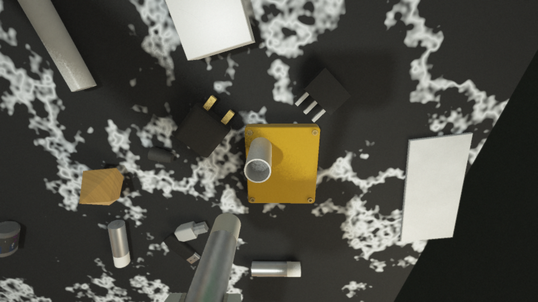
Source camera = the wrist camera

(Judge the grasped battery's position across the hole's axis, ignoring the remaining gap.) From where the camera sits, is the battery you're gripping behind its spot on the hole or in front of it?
Behind
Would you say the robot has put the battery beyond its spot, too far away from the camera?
Yes
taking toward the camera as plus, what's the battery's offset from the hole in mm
-23 mm
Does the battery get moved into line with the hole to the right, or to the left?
right
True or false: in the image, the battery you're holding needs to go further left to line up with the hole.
False
